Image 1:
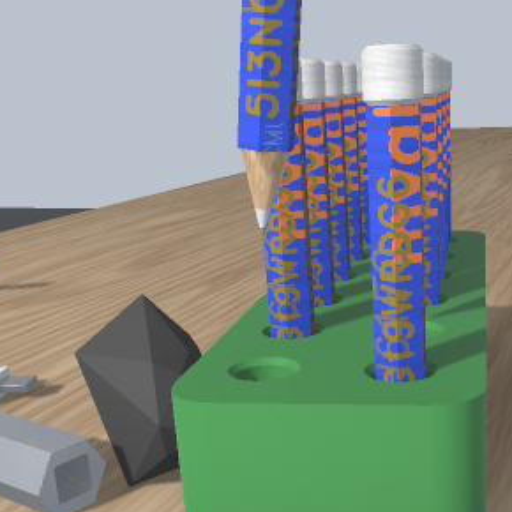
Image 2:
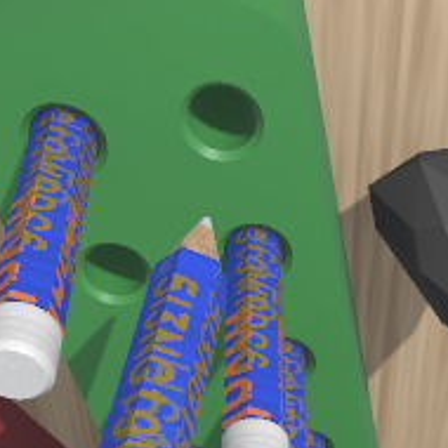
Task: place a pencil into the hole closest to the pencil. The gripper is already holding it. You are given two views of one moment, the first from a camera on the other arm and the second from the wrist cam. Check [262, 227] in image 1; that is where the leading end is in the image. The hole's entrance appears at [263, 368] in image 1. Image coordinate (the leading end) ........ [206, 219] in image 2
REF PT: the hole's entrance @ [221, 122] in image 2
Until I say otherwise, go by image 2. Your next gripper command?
Tilt the pencil's tail end 7° right, pivoting on its leading end. Shift the pencil 1.7 mm right and 0.7 mm to the near side. Then guide it straight in.
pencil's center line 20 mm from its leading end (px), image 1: [267, 116]
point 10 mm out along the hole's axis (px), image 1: [259, 319]
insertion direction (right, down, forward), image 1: [0.04, 0.96, 0.29]
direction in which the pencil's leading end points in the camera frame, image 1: [-0.08, 0.95, 0.31]
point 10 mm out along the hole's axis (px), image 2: [220, 154]
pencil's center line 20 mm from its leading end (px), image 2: [184, 302]
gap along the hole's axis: 27.5 mm
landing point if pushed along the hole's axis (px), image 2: [211, 125]
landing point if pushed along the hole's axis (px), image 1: [273, 368]
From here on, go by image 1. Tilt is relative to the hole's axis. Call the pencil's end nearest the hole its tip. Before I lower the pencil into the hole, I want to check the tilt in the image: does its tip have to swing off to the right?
Yes
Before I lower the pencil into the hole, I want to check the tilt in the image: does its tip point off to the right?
No
